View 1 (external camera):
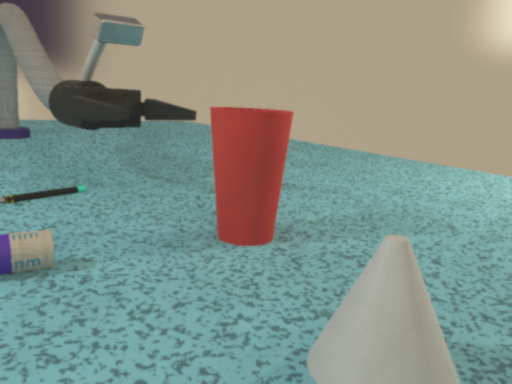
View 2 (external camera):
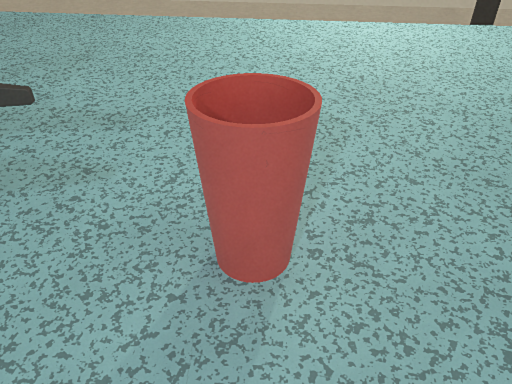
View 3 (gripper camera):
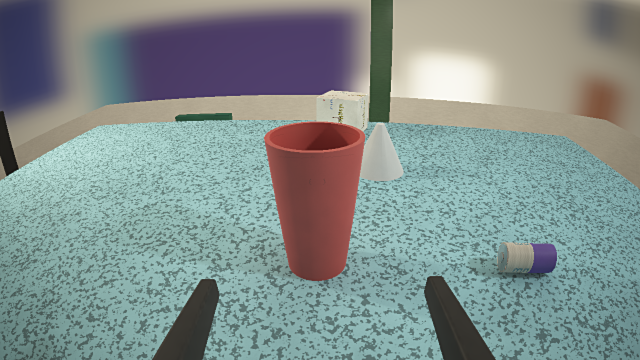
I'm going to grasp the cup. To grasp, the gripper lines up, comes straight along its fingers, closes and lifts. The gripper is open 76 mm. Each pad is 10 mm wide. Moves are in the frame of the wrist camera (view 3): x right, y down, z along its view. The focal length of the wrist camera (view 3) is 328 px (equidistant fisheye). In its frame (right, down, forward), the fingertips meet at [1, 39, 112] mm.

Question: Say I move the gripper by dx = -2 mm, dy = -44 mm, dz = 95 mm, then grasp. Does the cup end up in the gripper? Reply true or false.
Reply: false

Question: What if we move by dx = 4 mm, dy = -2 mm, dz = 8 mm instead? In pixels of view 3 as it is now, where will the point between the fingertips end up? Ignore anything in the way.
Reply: [333, 277]

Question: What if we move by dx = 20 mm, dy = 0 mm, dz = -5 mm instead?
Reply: [380, 292]

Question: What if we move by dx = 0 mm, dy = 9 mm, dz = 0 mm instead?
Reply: [322, 312]

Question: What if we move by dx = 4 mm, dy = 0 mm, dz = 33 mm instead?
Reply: [329, 265]

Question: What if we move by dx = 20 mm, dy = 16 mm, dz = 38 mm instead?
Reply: [362, 294]

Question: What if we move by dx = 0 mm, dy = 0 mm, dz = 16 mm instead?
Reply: [321, 276]
